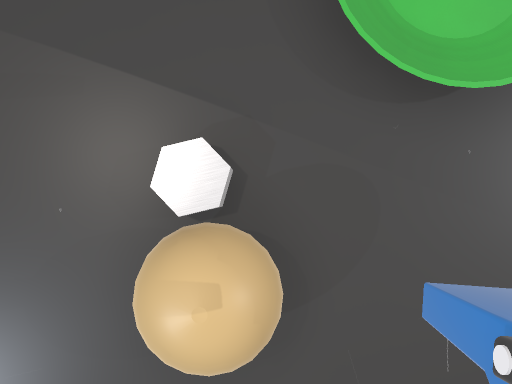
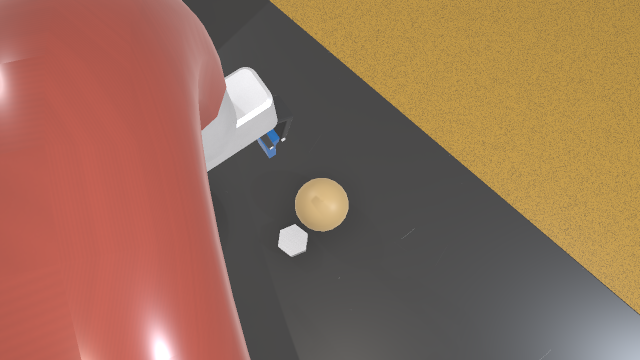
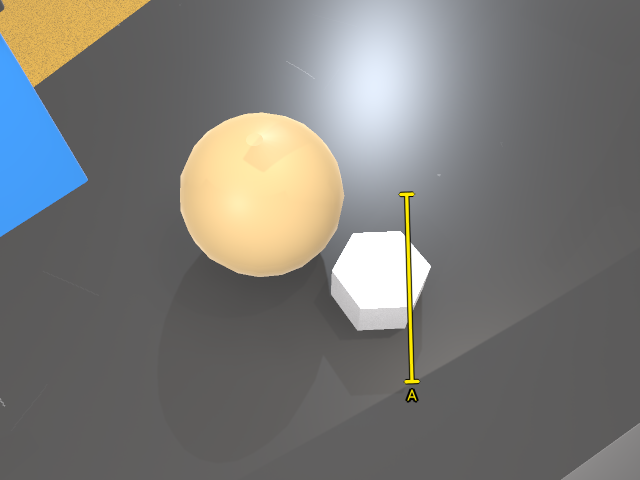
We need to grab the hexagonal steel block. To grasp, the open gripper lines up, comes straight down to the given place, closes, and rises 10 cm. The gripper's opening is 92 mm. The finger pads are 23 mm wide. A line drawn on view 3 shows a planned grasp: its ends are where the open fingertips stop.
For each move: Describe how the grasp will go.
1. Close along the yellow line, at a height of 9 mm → It's held firmly, and lifts cleanly.
